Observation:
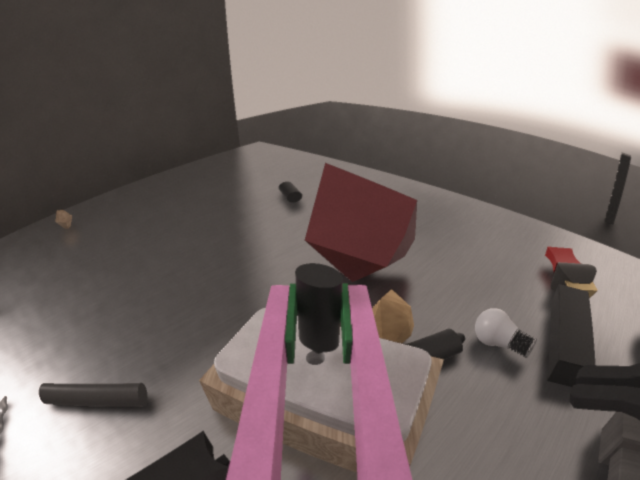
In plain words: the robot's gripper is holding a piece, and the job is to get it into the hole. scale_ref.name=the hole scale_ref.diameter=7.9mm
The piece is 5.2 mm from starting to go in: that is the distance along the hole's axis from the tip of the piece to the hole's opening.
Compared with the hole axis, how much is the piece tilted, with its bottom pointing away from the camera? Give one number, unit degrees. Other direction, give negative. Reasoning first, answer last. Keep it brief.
Bottom at [318, 349]
30 mm back along its center line: [318, 292]
If it were straight, that would be at [313, 288]
The difference has a component of 3.8 px closer to the camera
At about 1.84 px/mm, that's 3.8 / 1.84 = 2.1 mm
Its upper end leans asin(2.1 / 30) = 4° that way, so its bottom points farther from the camera
So: 4
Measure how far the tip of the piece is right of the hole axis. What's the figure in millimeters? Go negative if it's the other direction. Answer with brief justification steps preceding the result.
Bottom at [318, 349], hole at [315, 357]
Gap along the axis ≈ 5.2 mm
Pushed straight in, it lands at [319, 357]
Its miss has a component of 3.9 px right
Scale that way ≈ 2.51 px/mm
Offset = 3.9 / 2.51 = 1.6 mm
So: 1.6
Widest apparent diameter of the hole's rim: 20 px
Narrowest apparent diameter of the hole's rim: 14 px
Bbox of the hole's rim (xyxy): [305, 350, 325, 365]
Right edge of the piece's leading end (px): [324, 348]
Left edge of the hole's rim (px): [305, 358]
